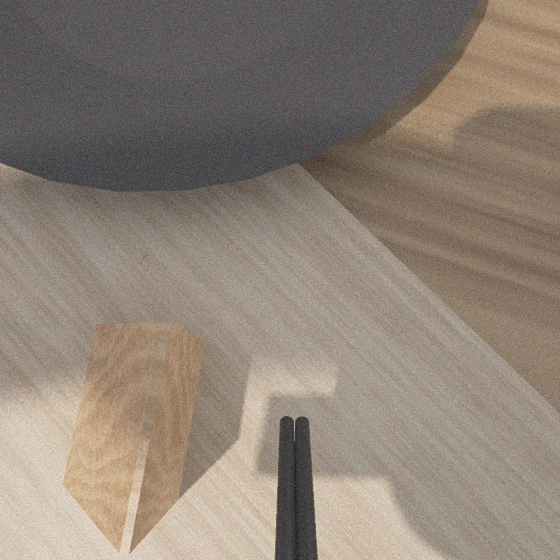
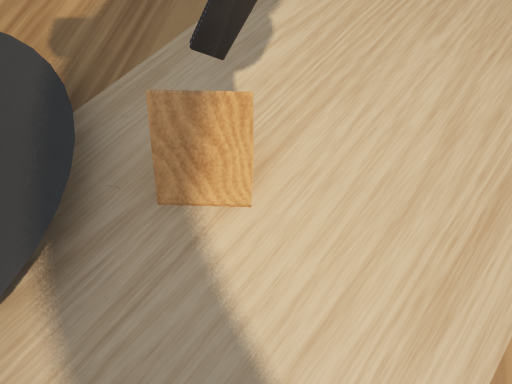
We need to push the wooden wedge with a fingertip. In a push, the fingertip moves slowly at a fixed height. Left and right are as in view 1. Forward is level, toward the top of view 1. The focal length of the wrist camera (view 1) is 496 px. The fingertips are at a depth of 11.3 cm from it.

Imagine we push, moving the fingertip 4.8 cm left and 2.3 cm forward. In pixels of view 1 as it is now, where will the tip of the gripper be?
[93, 350]

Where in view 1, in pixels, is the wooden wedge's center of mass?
[137, 415]

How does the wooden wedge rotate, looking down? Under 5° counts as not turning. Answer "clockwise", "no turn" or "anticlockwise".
anticlockwise
